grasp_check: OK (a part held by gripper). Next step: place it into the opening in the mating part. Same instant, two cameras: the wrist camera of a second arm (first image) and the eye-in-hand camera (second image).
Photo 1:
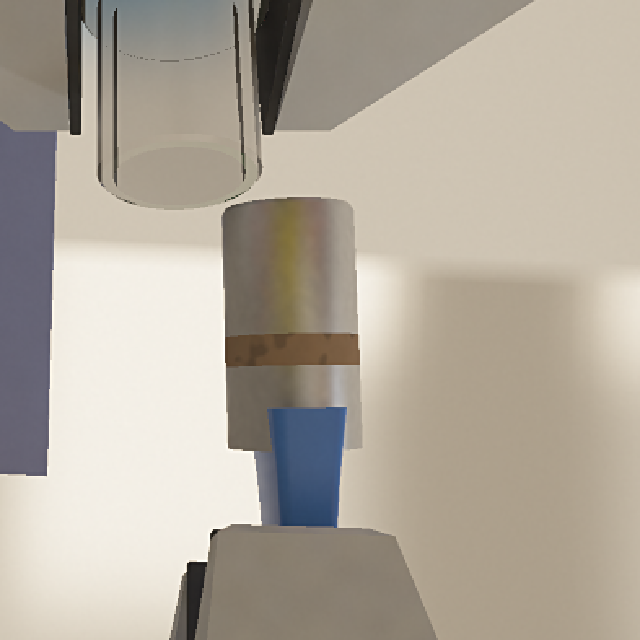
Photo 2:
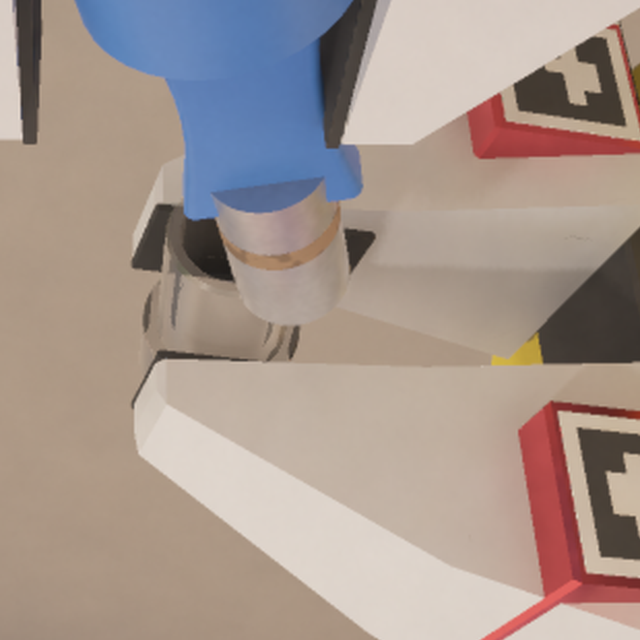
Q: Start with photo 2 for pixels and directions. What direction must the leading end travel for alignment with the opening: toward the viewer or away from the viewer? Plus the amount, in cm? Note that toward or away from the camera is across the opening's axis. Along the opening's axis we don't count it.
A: away, 0.65 cm
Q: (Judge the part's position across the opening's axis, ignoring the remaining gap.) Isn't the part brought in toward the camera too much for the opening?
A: Yes
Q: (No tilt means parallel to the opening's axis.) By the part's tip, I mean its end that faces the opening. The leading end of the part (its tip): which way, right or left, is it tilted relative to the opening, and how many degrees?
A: Right, 14°
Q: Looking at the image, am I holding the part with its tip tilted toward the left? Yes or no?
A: No
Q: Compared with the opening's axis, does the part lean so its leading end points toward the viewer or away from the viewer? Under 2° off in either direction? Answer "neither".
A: away
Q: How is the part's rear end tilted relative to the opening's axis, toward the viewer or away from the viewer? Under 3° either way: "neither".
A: toward
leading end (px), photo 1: [286, 208]
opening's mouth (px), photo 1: [179, 177]
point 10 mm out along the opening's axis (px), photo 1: [182, 295]
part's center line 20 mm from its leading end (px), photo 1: [295, 478]
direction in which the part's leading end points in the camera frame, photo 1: [-0.02, -1.00, 0.08]
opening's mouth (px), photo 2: [237, 235]
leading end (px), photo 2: [293, 278]
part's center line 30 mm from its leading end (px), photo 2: [240, 54]
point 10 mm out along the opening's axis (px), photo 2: [249, 169]
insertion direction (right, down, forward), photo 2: [0.00, 0.49, 0.87]
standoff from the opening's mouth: 0.46 cm
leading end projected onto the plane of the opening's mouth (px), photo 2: [286, 306]
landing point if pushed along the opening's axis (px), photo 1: [283, 153]
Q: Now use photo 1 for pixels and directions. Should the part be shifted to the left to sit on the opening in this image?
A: Yes
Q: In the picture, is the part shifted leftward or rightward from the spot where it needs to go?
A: It's shifted rightward.
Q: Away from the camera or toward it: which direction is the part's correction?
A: Away from the camera.
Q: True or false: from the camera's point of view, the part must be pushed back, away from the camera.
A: True
